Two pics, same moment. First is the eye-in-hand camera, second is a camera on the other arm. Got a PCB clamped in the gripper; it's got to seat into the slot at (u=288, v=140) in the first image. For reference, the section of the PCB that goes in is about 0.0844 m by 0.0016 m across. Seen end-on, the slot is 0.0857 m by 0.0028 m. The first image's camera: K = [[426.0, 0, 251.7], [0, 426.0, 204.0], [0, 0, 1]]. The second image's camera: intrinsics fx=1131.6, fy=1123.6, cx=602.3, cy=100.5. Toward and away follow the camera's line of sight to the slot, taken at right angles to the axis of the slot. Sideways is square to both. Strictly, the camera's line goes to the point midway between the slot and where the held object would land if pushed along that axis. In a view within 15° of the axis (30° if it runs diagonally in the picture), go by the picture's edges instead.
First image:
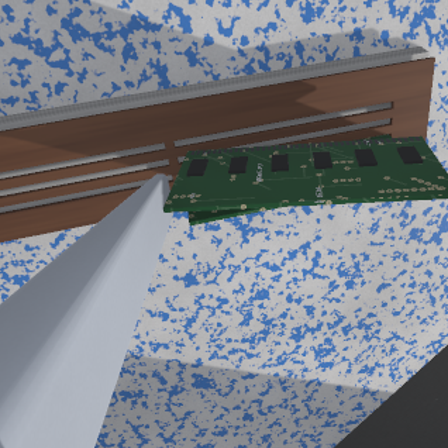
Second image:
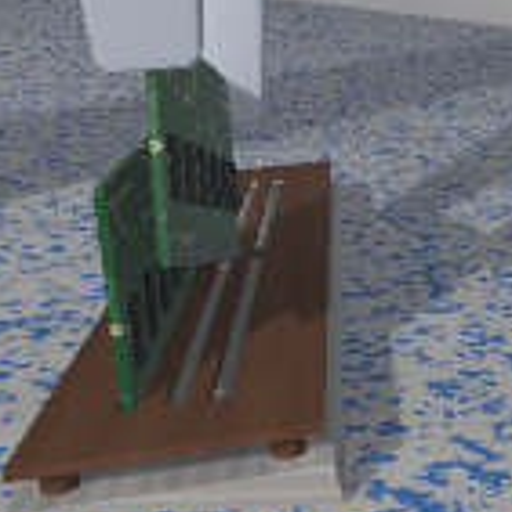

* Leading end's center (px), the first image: (301, 145)
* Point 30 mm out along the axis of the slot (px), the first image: (312, 175)
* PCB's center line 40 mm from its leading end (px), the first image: (307, 203)
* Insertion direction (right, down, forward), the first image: [-0.19, -0.50, 0.84]
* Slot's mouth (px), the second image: (205, 314)
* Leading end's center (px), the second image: (208, 262)
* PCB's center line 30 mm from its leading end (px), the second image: (195, 102)
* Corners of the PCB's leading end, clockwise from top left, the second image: (161, 268), (232, 258), (240, 257), (173, 267)
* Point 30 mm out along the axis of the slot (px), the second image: (186, 158)
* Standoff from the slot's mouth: 0.0106 m
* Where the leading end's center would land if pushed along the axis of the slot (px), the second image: (215, 316)
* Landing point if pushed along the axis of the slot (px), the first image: (293, 134)
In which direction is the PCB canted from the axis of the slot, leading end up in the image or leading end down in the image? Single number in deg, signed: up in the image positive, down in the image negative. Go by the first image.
+1
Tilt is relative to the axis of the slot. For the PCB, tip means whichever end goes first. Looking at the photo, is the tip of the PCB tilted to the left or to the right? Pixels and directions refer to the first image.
To the right.
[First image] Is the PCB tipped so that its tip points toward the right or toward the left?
Its tip points toward the right.
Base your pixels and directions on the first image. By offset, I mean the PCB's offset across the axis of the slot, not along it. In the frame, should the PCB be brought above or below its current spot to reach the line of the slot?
Below
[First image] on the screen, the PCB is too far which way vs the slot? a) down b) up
b
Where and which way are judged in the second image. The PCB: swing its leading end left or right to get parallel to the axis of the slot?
Right
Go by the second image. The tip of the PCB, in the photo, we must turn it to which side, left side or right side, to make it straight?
right
